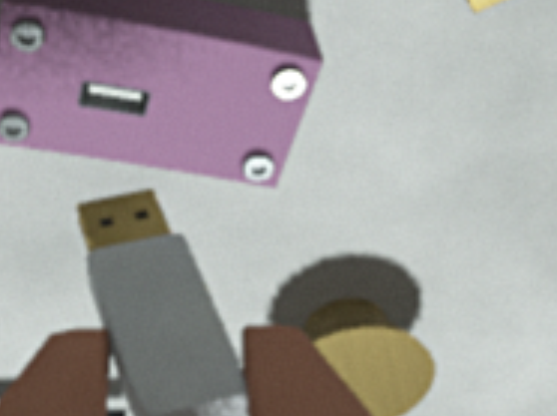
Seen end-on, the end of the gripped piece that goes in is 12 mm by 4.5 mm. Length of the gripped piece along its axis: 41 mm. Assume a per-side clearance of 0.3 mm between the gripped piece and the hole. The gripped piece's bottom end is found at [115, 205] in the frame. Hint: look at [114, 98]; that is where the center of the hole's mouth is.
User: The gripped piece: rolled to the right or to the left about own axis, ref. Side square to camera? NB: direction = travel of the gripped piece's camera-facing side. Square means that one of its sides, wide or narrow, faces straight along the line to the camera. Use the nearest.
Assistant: right
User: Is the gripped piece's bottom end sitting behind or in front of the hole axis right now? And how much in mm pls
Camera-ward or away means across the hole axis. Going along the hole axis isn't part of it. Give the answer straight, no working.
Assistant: in front, 4 mm
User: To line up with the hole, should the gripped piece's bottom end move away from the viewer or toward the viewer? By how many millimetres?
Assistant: away, 4 mm
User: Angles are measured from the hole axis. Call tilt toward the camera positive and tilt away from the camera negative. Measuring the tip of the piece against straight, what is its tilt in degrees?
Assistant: +3°
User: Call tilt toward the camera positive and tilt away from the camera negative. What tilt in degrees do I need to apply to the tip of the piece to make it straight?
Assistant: -3°
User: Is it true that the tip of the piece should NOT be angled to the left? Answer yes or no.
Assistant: yes
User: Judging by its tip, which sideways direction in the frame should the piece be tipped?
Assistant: Right
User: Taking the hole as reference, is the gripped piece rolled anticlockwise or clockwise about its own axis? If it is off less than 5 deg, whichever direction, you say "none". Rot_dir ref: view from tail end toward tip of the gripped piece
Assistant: anticlockwise
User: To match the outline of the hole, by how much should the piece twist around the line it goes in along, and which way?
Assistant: Clockwise, 14°.
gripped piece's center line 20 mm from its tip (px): [150, 298]
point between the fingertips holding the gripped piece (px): [175, 342]
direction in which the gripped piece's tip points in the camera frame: [-0.31, -0.75, 0.59]
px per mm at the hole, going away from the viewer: 4.5
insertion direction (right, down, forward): [-0.06, -0.74, 0.67]
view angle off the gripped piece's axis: 43 deg
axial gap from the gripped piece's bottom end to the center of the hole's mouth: 38 mm
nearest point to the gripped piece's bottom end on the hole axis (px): [109, 227]
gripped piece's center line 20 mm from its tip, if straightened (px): [113, 296]
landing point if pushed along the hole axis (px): [119, 79]
